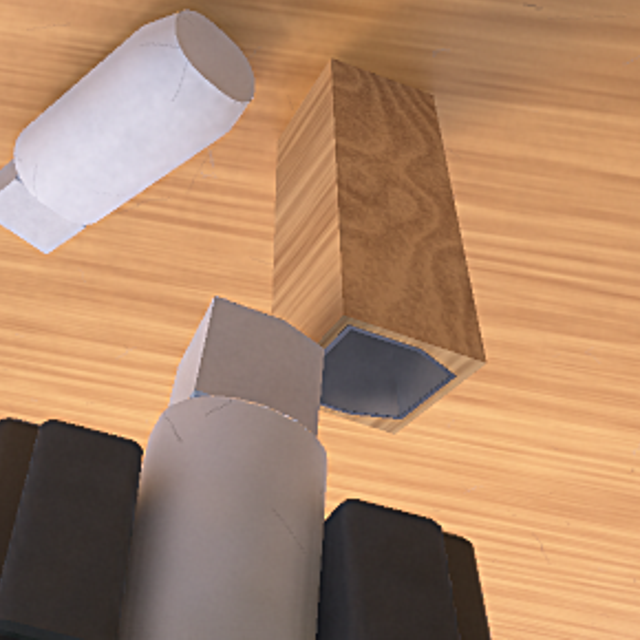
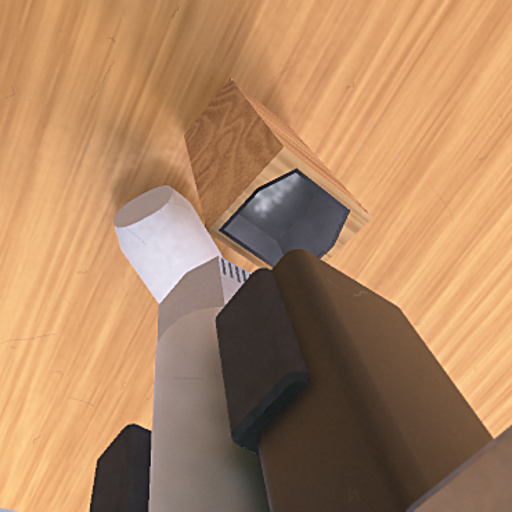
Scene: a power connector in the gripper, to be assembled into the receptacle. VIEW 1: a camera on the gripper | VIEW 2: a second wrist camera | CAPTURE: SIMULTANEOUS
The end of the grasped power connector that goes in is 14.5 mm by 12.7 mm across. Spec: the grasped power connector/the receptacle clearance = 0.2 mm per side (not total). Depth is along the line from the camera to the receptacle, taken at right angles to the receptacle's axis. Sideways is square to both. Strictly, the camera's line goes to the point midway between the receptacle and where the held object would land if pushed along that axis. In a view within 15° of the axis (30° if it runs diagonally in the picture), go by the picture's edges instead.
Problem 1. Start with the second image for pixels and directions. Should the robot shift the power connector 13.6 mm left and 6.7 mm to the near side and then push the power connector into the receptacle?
No. That move goes the wrong way. Tilt the power connector's tail end 4.6 deg right and 3.2 deg to the near side, pivoting on its tip. Roll it 5.0 deg clockwise, as seen from its tail end. Move the power connector 13.6 mm right and 6.7 mm to the near side. Then push it straight in.
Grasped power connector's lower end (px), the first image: (251, 350)
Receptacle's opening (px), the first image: (371, 379)
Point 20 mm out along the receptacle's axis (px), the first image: (384, 566)
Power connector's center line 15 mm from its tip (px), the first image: (229, 482)
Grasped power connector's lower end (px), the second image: (220, 297)
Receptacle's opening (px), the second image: (290, 224)
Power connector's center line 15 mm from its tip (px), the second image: (230, 377)
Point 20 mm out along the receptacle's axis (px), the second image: (338, 310)
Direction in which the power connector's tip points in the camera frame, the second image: [0.00, -0.50, 0.87]
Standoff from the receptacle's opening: 2.2 mm
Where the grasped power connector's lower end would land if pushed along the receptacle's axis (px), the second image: (218, 288)
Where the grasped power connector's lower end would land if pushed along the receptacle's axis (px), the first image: (251, 333)

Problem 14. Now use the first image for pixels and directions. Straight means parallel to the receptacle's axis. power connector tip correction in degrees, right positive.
-5.1

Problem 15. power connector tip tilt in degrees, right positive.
5.1
